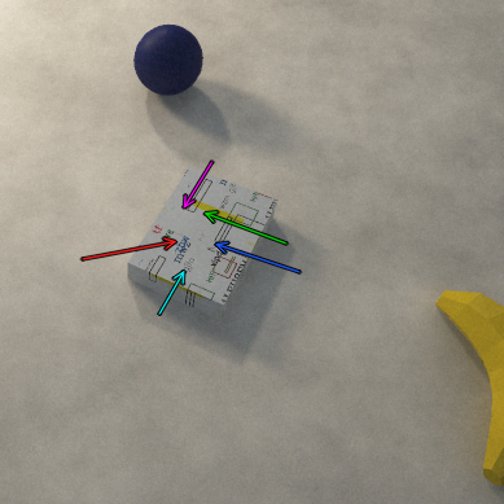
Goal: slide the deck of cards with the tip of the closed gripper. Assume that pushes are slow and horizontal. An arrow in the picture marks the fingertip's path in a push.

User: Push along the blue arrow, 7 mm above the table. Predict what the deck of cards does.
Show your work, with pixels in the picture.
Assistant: The push goes from [299, 272] to [216, 244].
In the picture, it goes mostly left.
The center of mass is at [203, 238].
The push's line passes through the center of mass.
Pushing left, through the center of mass, slides it with almost no turn.
Answer: It slides along with almost no turn.
